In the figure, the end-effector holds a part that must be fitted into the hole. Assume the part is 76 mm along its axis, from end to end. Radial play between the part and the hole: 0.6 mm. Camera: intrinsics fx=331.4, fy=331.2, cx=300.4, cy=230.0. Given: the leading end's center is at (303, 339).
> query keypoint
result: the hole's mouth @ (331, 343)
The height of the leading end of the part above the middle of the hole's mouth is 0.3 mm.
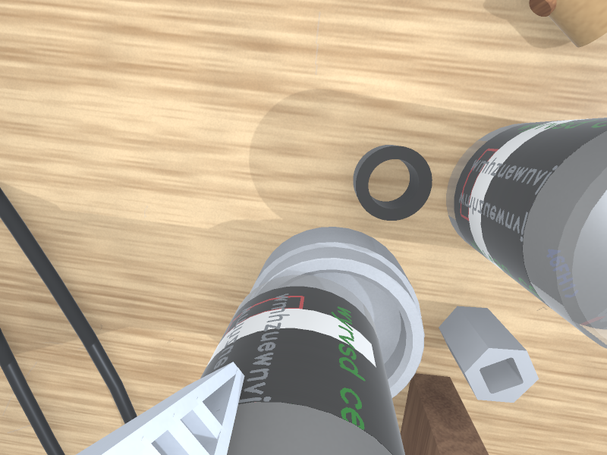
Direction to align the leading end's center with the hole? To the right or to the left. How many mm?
10.9 mm right

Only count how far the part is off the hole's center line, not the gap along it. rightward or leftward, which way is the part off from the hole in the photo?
leftward

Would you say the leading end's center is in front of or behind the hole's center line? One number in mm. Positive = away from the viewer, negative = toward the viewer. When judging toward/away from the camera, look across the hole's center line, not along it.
-0.9

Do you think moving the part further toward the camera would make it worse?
Yes

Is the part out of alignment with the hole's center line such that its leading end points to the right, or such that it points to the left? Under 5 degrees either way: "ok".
ok

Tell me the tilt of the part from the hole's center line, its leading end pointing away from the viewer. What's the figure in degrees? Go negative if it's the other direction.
0

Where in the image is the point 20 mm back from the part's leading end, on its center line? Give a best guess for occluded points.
(298, 375)

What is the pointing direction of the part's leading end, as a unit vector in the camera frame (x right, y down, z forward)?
[0.09, -0.28, 0.96]

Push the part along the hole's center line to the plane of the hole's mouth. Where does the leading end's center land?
(303, 338)

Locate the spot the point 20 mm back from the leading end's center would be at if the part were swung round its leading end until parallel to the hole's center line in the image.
(298, 375)

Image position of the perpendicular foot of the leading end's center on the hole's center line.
(331, 343)
